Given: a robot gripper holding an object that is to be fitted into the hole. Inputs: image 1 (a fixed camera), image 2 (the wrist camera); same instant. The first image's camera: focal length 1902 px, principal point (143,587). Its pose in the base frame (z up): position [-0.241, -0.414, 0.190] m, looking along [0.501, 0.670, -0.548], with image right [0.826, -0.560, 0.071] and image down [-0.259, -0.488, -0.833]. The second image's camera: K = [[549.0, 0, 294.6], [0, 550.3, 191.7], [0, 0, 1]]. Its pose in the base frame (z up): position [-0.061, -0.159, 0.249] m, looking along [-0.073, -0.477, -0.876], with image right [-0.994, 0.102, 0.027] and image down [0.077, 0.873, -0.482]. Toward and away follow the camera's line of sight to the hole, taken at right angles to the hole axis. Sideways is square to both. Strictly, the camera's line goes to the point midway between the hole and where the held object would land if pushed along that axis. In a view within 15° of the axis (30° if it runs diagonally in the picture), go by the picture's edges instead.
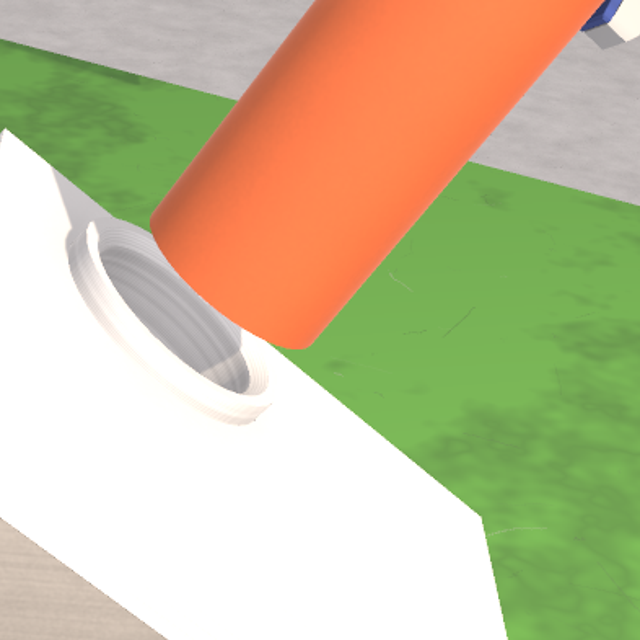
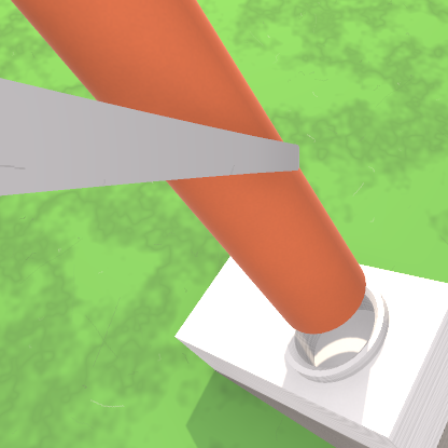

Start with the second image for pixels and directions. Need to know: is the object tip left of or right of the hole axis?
Right
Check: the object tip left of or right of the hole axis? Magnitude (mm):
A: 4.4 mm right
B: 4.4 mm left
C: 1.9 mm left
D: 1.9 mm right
A
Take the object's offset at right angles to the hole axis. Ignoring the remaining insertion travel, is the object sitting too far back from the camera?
Yes.
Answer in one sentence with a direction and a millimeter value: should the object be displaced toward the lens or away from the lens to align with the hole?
It should be displaced 2.5 mm toward the lens.
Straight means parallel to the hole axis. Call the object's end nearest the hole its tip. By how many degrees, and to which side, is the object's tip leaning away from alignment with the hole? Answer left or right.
2 degrees, left
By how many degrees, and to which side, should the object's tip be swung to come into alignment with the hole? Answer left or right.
2 degrees, right
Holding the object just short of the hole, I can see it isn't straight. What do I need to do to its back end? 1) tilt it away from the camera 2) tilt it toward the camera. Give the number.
1
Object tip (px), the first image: (233,277)
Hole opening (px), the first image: (184,310)
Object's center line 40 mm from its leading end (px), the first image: (411,56)
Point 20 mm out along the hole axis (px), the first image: (275,215)
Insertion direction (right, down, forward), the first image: [-0.65, 0.62, 0.44]
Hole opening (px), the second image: (330,322)
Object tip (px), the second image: (322,292)
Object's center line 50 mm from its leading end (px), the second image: (249,192)
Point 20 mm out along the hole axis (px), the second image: (301,288)
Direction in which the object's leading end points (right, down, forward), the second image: [0.42, 0.65, 0.63]
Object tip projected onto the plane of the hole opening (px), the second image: (336,309)
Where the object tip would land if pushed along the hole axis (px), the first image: (186,326)
